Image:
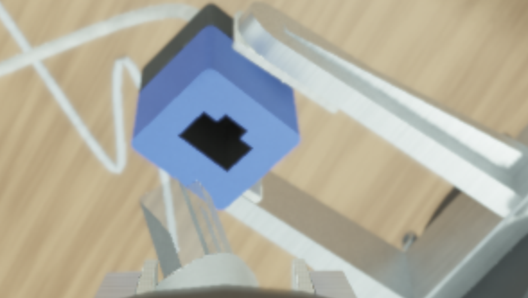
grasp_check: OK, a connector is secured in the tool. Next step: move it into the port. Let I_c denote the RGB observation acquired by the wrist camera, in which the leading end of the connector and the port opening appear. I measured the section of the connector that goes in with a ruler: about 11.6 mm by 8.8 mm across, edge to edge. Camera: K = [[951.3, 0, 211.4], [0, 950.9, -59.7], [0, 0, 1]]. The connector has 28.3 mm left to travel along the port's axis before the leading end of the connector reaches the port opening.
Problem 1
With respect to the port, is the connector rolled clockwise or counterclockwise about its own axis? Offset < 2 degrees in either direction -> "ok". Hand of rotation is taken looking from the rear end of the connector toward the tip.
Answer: clockwise
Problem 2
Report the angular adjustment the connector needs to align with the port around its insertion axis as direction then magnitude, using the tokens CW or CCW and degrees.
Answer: CCW 22
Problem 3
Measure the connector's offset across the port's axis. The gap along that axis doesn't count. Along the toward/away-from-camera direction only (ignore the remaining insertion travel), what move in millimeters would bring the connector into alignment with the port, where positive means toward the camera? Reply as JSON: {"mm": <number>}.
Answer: {"mm": -8}
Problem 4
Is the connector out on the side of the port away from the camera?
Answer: No
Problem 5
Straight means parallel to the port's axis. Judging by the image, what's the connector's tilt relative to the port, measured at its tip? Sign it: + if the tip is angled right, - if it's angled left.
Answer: -19°
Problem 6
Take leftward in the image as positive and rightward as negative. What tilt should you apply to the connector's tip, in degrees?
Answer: -19°
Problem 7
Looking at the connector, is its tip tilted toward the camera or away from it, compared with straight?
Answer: toward
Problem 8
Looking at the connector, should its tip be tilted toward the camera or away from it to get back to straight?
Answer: away
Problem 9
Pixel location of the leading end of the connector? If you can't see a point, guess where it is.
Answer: (173, 204)
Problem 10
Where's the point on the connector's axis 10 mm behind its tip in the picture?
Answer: (192, 258)
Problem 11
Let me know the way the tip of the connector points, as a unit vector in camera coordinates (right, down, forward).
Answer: [-0.31, -0.57, 0.76]
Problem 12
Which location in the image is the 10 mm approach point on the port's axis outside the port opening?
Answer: (215, 175)
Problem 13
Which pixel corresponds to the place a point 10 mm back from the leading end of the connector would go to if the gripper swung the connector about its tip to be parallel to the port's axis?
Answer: (170, 249)
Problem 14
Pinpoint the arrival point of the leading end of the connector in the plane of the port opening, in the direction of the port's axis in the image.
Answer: (179, 102)
